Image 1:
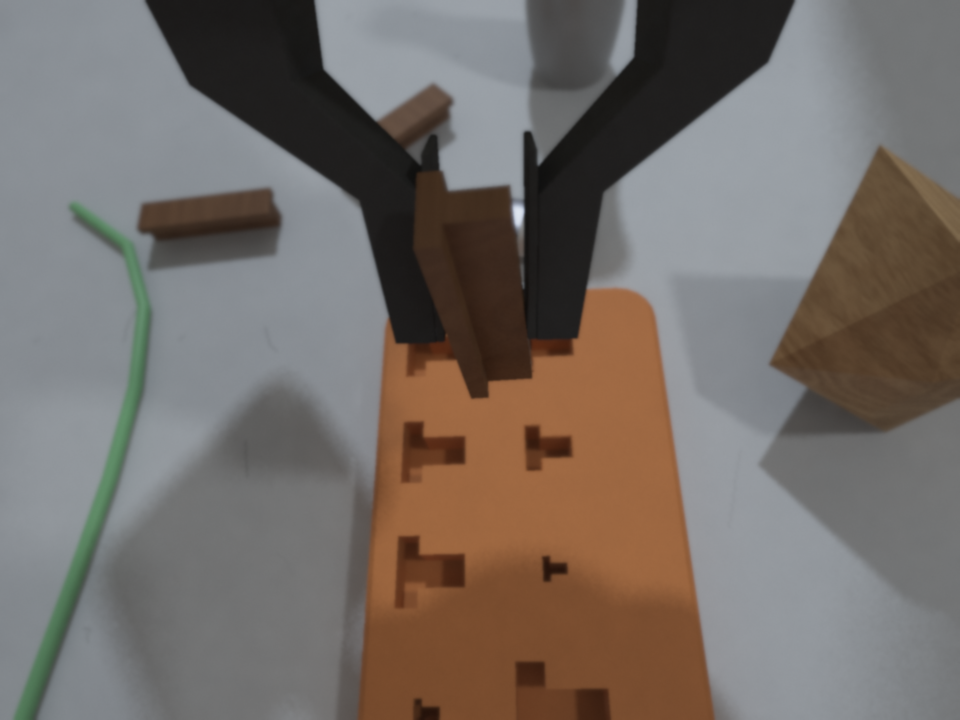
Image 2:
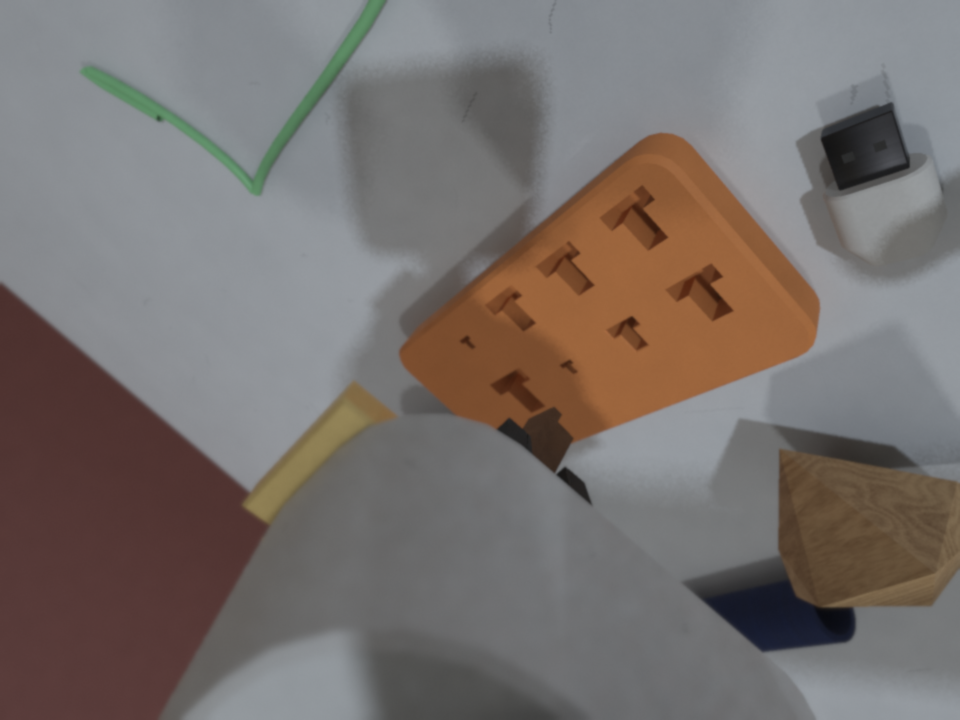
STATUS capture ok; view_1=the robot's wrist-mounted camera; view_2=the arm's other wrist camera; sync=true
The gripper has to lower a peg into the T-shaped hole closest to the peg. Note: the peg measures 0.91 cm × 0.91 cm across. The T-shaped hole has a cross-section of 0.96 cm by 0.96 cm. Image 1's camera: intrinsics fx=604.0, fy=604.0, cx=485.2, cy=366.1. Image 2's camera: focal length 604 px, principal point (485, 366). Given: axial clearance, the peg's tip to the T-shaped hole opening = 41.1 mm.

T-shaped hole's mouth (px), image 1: (548, 447)
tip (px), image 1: (501, 368)
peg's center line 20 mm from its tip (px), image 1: (484, 297)
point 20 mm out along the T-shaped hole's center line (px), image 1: (550, 413)
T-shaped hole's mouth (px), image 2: (630, 336)
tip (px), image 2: (554, 426)
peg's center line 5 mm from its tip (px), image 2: (545, 442)
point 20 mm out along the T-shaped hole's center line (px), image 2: (607, 386)
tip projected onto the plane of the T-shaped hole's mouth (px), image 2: (609, 316)
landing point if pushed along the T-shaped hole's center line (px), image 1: (511, 450)
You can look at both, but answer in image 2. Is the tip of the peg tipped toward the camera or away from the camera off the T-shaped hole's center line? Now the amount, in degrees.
away, 2°
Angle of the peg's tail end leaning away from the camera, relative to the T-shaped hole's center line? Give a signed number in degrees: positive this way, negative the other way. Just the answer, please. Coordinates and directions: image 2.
-2
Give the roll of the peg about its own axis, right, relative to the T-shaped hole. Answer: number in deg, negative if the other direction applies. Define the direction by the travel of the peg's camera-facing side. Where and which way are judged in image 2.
0
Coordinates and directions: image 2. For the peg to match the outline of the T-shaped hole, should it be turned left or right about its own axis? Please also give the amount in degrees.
0°
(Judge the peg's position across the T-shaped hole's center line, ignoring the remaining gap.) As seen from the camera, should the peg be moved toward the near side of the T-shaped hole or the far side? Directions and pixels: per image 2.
far
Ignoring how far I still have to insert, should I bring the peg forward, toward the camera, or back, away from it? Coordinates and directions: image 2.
I should bring it back.
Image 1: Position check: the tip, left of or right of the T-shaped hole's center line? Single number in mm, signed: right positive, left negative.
-7.8
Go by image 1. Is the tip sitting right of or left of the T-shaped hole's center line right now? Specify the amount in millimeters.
left, 7.8 mm
